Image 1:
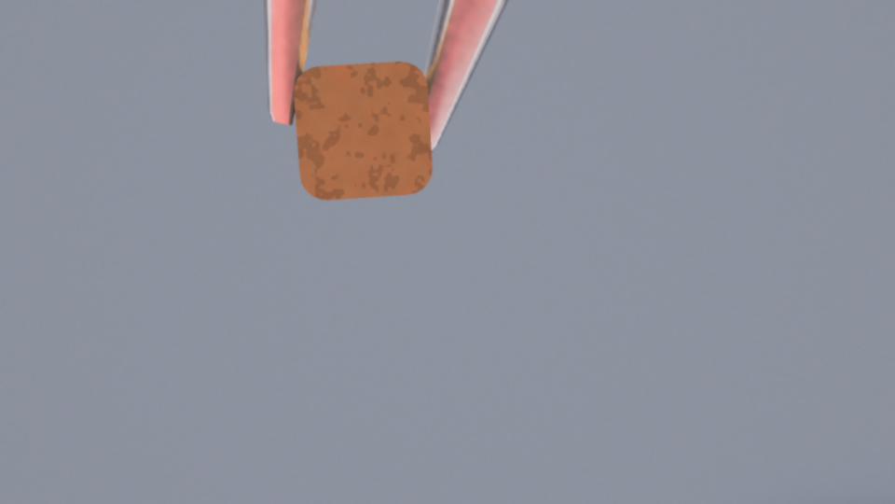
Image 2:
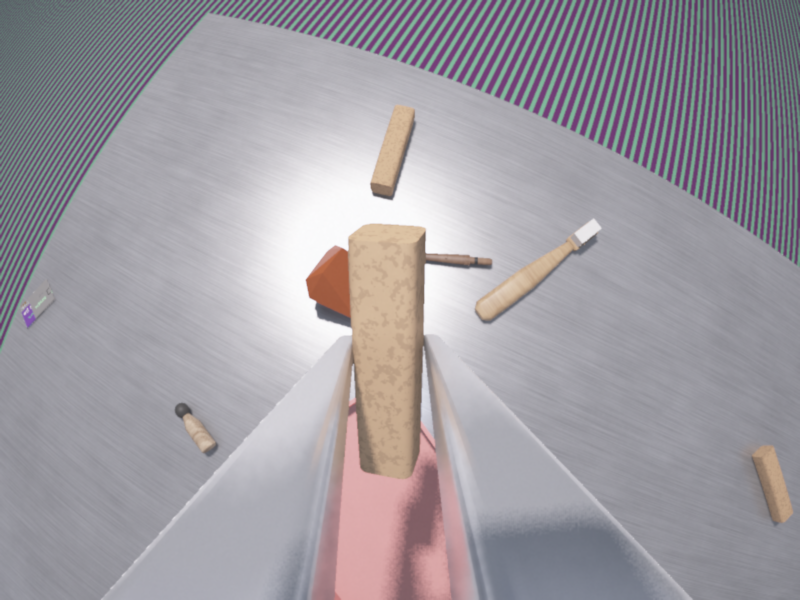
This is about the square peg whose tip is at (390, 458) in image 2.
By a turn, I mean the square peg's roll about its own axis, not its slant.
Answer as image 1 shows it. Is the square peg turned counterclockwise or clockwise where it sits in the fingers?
Counterclockwise
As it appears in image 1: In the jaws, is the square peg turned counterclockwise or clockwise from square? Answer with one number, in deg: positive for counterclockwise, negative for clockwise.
16
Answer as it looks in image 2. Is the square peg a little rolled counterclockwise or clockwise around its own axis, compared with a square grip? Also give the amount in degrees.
Clockwise, 16°
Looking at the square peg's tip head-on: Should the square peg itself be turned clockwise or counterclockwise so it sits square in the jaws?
Clockwise
